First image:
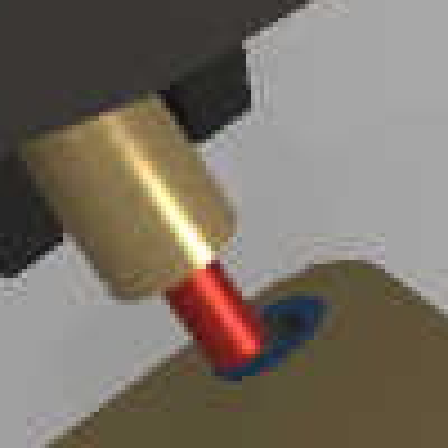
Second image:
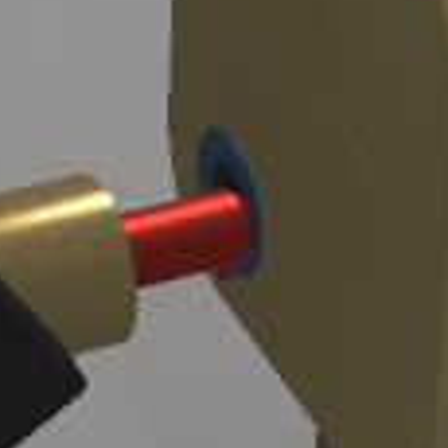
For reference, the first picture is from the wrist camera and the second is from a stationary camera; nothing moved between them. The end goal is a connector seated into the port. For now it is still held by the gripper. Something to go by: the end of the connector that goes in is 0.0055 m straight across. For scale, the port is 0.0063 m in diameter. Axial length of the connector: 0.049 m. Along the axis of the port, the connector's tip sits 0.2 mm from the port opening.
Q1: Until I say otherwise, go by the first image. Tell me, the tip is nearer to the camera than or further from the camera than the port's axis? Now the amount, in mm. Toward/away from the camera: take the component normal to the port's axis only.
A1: 0 mm
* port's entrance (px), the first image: [268, 337]
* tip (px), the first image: [242, 354]
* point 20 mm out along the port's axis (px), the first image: [142, 150]
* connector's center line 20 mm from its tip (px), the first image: [115, 168]
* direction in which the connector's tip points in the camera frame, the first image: [0.50, 0.78, 0.37]
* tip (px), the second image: [243, 223]
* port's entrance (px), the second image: [229, 202]
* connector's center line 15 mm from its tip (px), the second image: [49, 271]
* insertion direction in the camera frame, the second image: [0.92, -0.23, 0.32]
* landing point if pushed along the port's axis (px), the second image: [245, 222]
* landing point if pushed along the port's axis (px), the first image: [243, 355]
